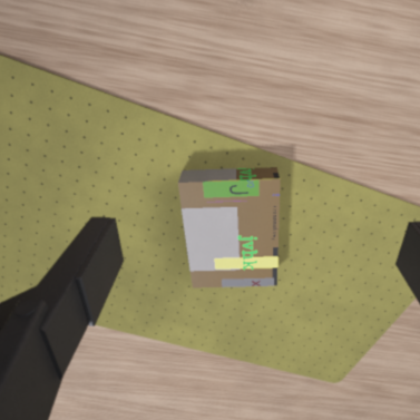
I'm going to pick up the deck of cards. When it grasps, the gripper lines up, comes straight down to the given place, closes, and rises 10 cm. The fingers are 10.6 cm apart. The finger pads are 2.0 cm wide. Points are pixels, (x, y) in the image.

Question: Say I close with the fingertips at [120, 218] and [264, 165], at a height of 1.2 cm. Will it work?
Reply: No
